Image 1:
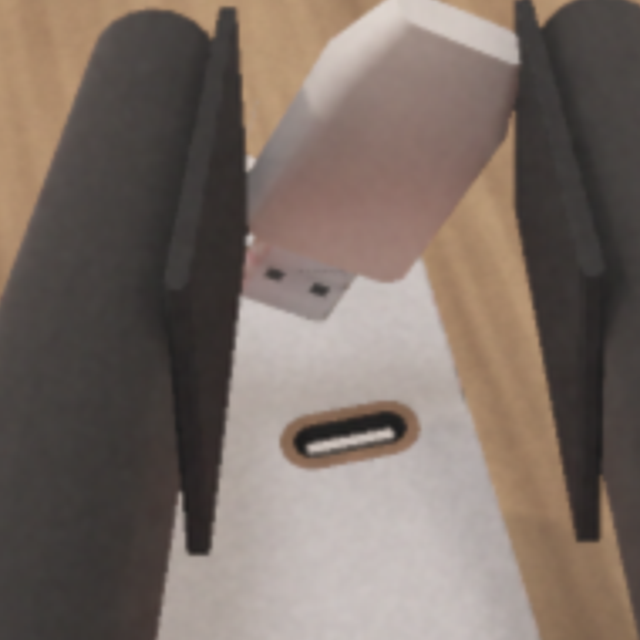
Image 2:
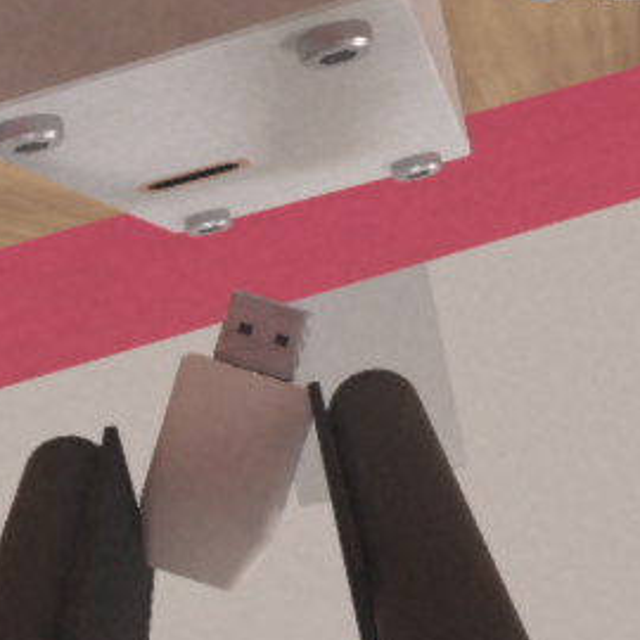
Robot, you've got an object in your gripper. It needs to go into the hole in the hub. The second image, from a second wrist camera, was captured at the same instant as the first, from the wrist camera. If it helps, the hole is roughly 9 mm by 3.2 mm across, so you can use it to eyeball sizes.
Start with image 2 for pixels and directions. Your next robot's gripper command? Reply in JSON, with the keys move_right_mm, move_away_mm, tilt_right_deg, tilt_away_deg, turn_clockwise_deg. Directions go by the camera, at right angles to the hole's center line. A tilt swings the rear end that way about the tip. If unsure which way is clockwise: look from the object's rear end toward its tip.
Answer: {"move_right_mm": -5.1, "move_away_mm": -3.2, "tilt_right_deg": 29, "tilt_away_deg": -7, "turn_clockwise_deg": -11}

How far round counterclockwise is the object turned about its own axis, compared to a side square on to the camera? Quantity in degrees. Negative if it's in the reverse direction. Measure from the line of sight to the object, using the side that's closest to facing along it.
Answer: 3
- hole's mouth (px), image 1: (350, 434)
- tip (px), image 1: (277, 299)
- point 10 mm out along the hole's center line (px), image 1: (345, 354)
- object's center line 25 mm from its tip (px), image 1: (439, 59)
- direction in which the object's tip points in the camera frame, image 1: [-0.47, 0.69, 0.55]
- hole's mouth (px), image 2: (192, 176)
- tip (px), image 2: (274, 301)
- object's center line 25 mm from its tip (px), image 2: (199, 546)
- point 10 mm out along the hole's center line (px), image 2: (215, 281)
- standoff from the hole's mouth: 13 mm
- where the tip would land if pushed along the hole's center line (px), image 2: (246, 171)
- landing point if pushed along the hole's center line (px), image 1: (287, 402)
